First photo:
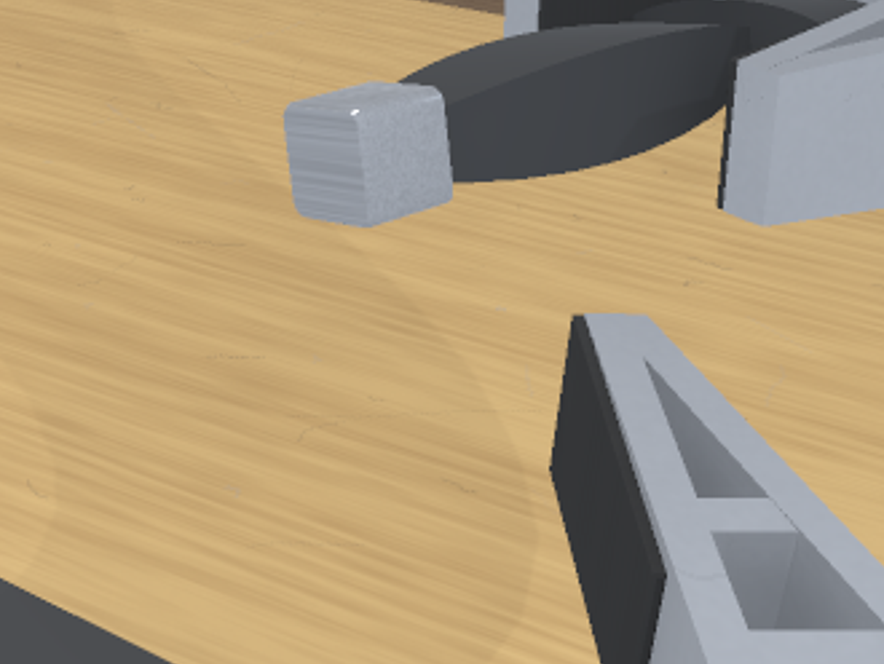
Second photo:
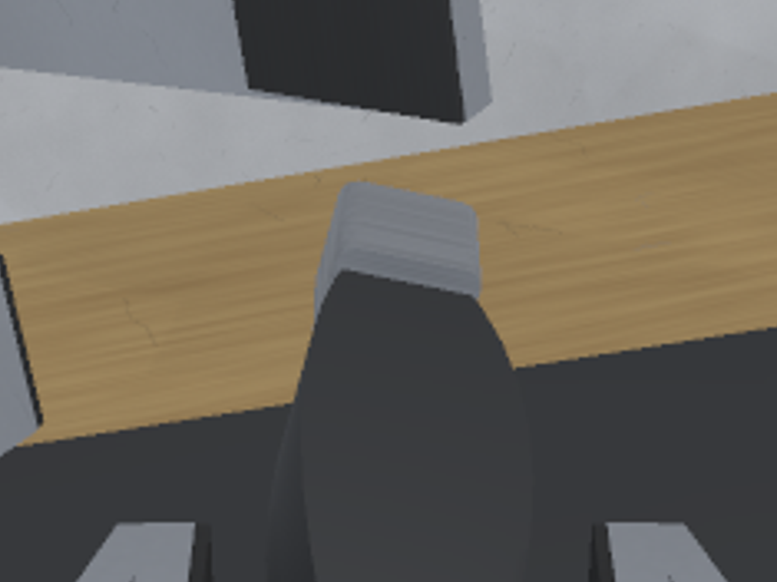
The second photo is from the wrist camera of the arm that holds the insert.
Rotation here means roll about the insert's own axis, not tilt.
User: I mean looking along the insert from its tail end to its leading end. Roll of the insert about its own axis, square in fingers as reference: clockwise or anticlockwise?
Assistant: Clockwise
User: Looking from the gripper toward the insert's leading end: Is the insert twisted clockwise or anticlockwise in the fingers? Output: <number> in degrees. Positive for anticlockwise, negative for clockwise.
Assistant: -14
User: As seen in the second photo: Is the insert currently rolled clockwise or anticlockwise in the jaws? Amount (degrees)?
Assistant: 14° clockwise
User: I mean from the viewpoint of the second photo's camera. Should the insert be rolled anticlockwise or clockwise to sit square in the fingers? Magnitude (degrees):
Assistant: 14° anticlockwise
